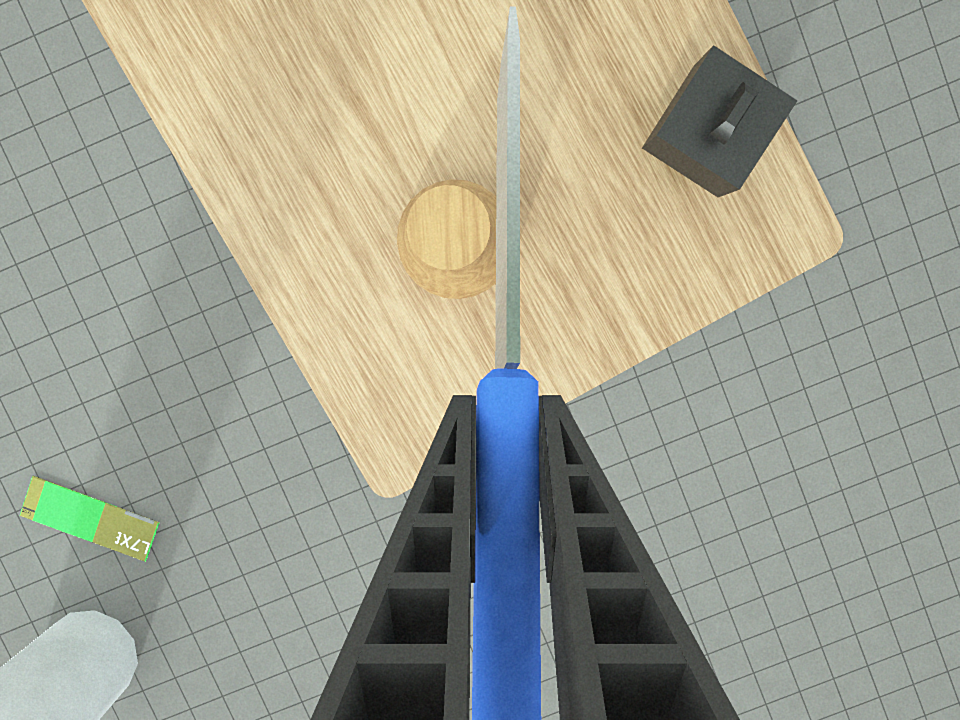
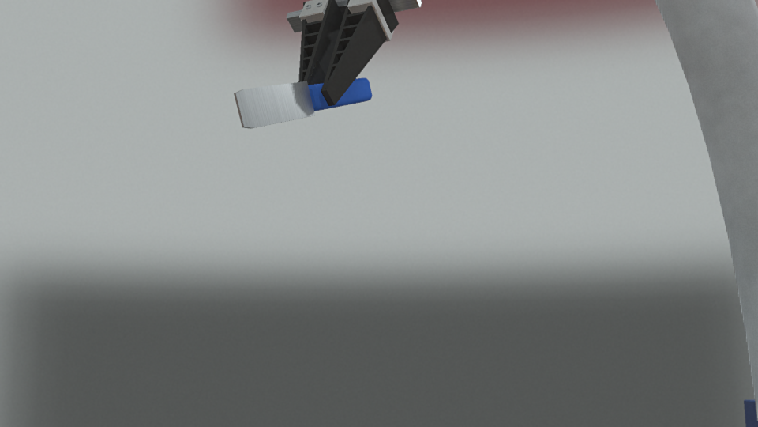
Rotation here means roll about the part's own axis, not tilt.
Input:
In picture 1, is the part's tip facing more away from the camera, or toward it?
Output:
away
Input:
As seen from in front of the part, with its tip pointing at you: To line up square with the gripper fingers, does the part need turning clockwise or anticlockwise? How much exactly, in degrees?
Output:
4° clockwise
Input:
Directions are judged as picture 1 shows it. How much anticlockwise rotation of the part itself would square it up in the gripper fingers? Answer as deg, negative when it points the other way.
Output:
4
